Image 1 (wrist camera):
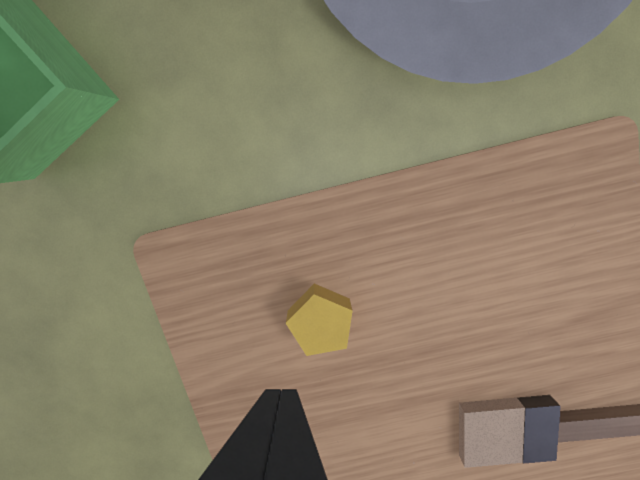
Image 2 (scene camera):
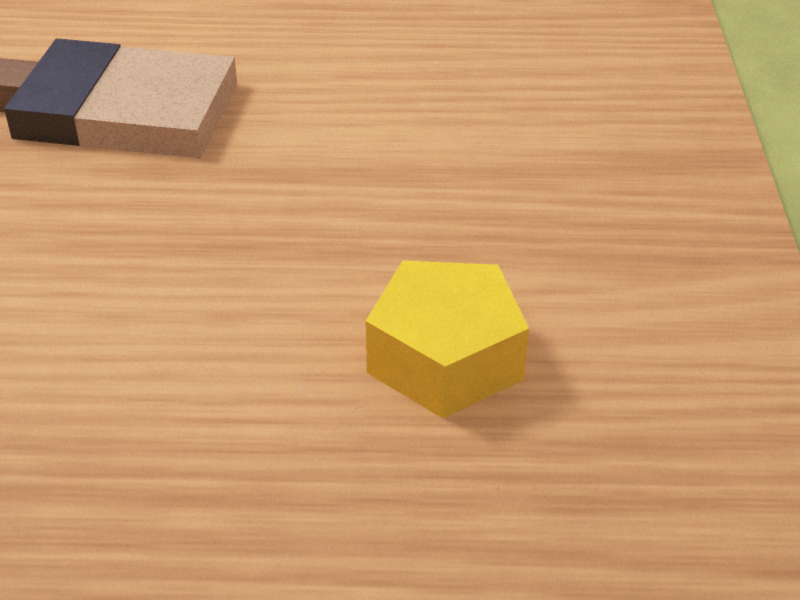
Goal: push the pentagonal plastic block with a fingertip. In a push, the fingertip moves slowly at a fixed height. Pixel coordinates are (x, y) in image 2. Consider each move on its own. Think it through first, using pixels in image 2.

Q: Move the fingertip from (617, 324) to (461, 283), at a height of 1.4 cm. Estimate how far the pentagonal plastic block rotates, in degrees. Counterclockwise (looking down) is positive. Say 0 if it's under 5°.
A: Center of mass: (446, 333)
Looking along the push, its line passes 1.7 cm right of the center of mass.
Pushing on the right turns it counterclockwise.
Answer: 35

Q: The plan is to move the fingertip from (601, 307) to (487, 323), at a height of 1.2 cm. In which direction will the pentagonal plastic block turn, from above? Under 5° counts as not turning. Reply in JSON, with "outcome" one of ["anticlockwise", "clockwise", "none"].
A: Center of mass: (446, 333)
The line of the push goes through the center of mass.
That leaves almost no lever to turn it.
Answer: {"outcome": "none"}

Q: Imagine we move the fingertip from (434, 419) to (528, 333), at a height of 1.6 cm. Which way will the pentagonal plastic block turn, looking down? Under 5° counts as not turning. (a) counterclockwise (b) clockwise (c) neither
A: Center of mass: (446, 333)
Looking along the push, its line passes 2.1 cm right of the center of mass.
Pushing on the right turns it counterclockwise.
Answer: a
